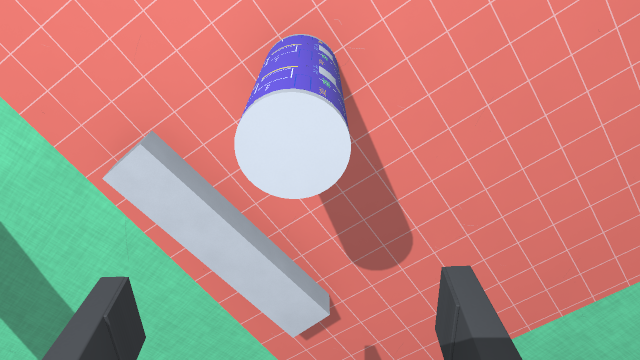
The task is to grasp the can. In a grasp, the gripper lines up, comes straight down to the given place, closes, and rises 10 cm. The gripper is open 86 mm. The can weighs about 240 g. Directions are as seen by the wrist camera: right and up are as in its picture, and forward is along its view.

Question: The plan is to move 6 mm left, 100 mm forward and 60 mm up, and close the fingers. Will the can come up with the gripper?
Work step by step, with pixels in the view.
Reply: Open fingertips: [205, 134] and [375, 128]
Their height above the table: 109 mm
Way in: clear.
The fingers overlap it by 25 mm from their tips.
Width at the pads: 52 mm
Once gripped, the pads press on it head-on.
Weight: about 240 g
Center of mass: [298, 102], 2 mm horizontally from the middle of where it's gripped
The pads can hold that.
Answer: Yes
